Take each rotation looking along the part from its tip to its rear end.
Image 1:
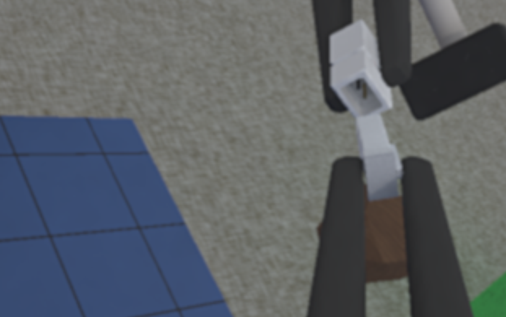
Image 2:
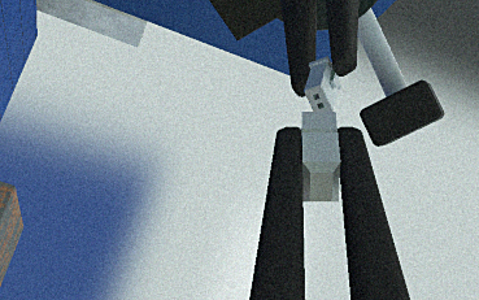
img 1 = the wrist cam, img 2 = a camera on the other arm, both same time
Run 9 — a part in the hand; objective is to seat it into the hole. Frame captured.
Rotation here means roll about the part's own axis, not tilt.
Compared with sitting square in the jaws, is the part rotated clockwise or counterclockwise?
clockwise
